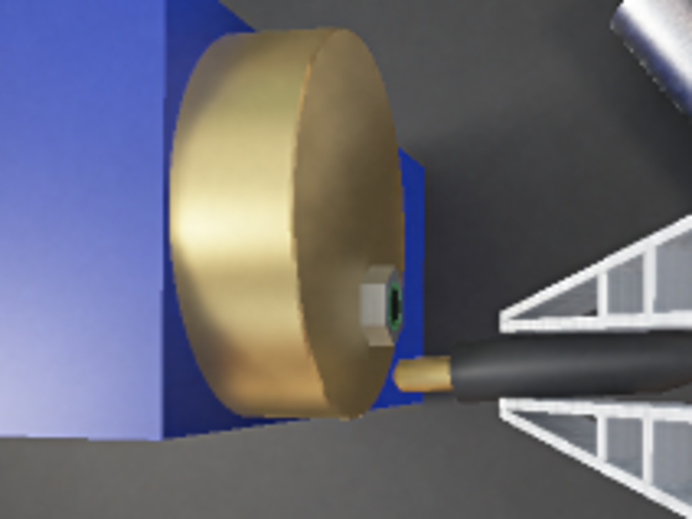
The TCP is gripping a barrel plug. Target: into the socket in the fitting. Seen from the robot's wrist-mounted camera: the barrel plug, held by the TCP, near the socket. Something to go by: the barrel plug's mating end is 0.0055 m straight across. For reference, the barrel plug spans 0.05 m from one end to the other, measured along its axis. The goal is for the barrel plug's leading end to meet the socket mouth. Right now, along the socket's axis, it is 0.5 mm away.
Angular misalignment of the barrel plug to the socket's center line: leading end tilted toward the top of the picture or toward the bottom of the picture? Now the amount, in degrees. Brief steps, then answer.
Leading end at (398, 376)
30 mm back along its center line: (574, 364)
If it were straight, that would be at (579, 378)
The difference has a component of 14.3 px toward the top of the picture
At about 6.33 px/mm, that's 14.3 / 6.33 = 2.3 mm
Its tail end leans asin(2.3 / 30) = 4° that way, so its leading end points toward the bottom of the picture
Answer: Down, 4°
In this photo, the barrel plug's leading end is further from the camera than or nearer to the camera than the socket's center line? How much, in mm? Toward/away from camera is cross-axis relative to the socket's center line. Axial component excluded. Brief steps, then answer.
Leading end at (398, 376), socket at (394, 306)
Gap along the axis ≈ 0.5 mm
Pushed straight in, it lands at (395, 376)
Its miss has a component of 1.4 px further from the camera
Scale that way ≈ 1.52 px/mm
Offset = 1.4 / 1.52 = 0.9 mm
Answer: Further, 0.9 mm
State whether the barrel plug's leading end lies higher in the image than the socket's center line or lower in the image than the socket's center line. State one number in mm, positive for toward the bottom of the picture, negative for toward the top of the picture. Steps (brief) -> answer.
Leading end at (398, 376), socket at (394, 306)
Gap along the axis ≈ 0.5 mm
Pushed straight in, it lands at (395, 376)
Its miss has a component of 70.0 px toward the bottom of the picture
Scale that way ≈ 6.03 px/mm
Offset = 70.0 / 6.03 = 11.6 mm
Answer: 11.6
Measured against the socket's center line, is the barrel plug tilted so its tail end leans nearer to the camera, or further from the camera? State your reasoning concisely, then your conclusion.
If it were straight, the barrel plug would be seen about 76° from end-on
It's seen about 67° from end-on
Its tail end leans 76 - 67 = 9° nearer to the camera, so its leading end points further from the camera
Answer: Nearer
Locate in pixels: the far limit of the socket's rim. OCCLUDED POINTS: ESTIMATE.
(399, 306)
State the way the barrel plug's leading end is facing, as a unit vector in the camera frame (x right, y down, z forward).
[-0.93, 0.06, 0.37]
